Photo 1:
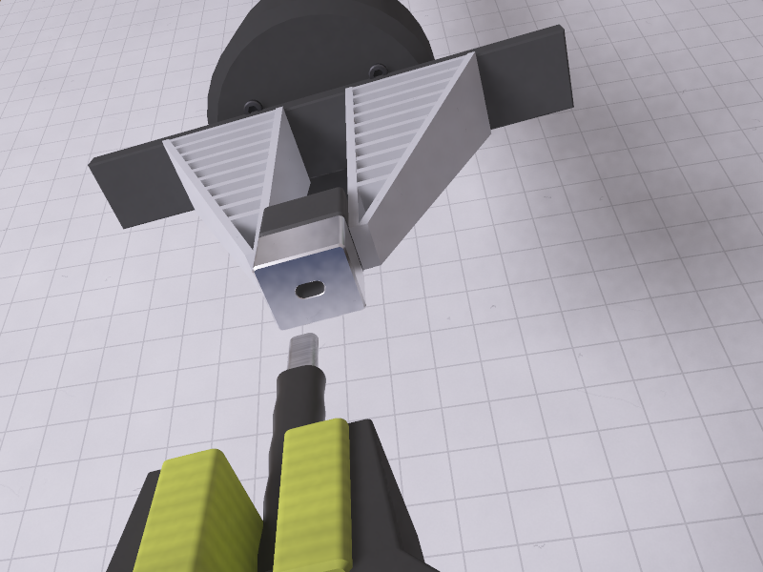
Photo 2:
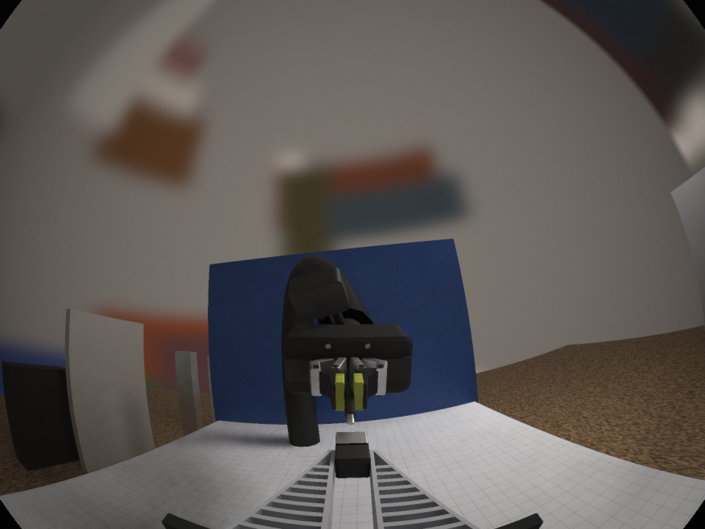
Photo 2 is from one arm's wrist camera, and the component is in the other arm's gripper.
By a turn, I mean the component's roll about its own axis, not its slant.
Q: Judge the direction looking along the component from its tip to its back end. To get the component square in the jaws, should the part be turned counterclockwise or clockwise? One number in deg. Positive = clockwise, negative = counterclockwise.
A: 0
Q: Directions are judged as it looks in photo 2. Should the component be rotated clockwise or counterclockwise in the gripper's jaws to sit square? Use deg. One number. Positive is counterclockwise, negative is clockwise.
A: 0
